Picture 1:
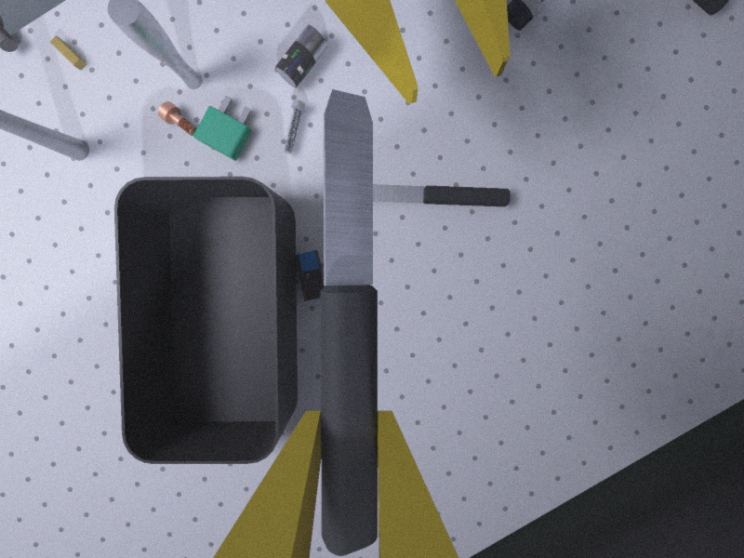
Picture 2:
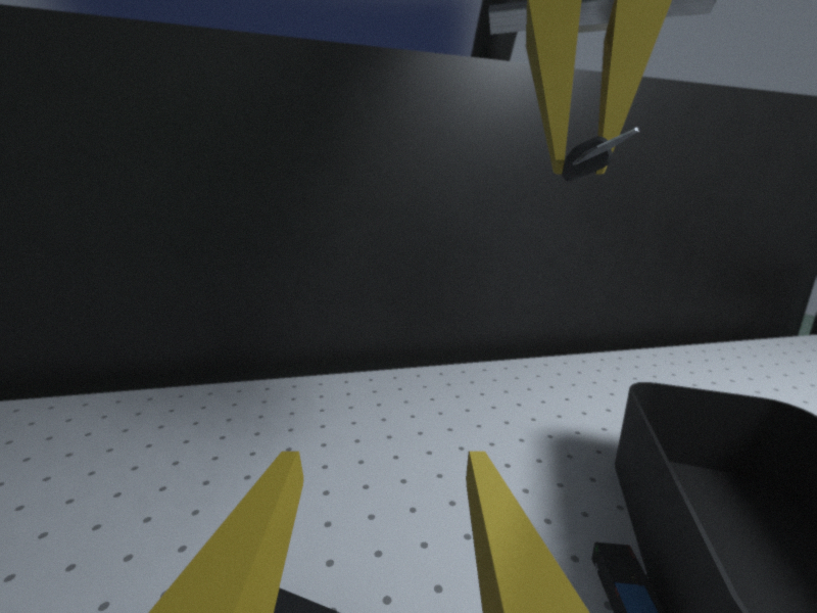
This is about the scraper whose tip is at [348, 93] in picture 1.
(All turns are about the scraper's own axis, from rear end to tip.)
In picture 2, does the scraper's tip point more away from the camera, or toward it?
Toward

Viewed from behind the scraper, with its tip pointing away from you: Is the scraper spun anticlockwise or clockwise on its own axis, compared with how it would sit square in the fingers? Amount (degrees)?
26 degrees clockwise

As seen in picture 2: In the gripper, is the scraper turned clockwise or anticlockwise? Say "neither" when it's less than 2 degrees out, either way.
Anticlockwise

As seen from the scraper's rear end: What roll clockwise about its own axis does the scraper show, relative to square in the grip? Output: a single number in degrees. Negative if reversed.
26

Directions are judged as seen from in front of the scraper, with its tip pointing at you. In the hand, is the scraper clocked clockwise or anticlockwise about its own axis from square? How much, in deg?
26 degrees anticlockwise
